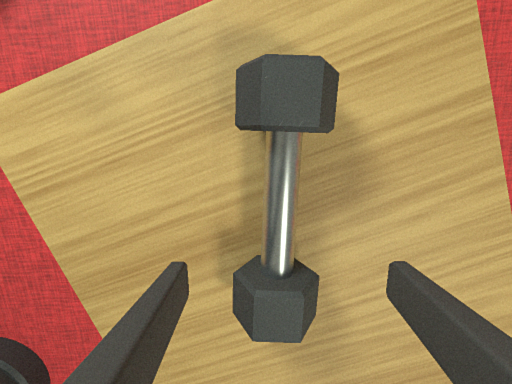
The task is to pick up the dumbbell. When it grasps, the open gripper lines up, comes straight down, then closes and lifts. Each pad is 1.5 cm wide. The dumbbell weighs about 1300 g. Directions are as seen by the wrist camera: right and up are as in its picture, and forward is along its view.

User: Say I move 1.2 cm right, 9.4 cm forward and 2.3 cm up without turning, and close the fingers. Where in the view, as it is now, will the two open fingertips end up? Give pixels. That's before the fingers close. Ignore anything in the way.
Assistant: [238, 203] and [337, 203]

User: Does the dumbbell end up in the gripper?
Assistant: Yes
